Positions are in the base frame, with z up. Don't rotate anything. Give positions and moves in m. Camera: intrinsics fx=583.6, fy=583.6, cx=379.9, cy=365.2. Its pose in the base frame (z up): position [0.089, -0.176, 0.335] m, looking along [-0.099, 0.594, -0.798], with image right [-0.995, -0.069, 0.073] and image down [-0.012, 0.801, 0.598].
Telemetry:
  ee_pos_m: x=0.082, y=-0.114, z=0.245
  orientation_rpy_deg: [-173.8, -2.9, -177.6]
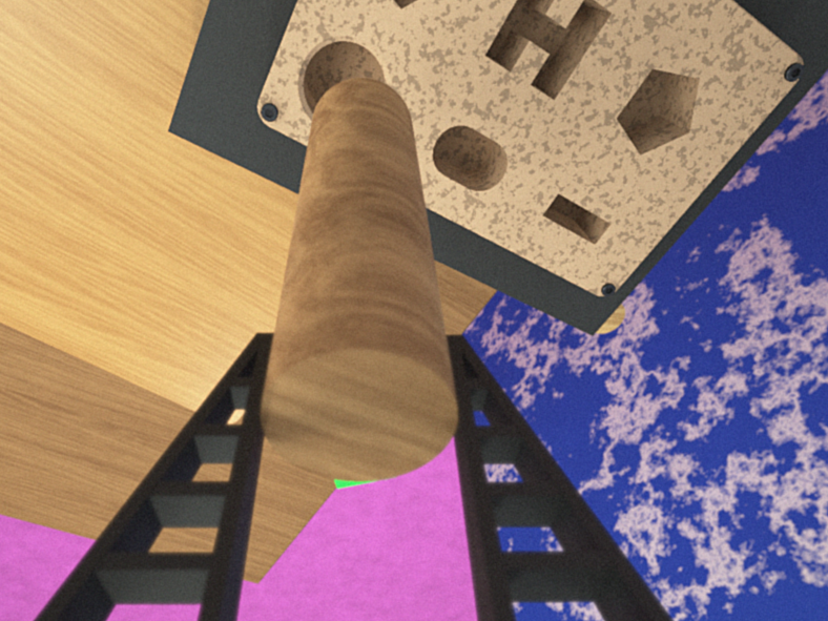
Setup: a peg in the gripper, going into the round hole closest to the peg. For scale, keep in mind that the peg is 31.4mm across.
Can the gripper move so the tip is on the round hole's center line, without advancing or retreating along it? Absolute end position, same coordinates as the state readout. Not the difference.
x=0.086, y=-0.114, z=0.245

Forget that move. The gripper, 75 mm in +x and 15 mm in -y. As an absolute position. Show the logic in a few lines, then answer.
Now at x=0.082, y=-0.114, z=0.245
Move by x=0.075, y=-0.015, z=0.000
x: 0.082 + 0.075 = 0.157
y: -0.114 - 0.015 = -0.129
z: 0.245 + 0.000 = 0.245
Answer: x=0.157, y=-0.129, z=0.245
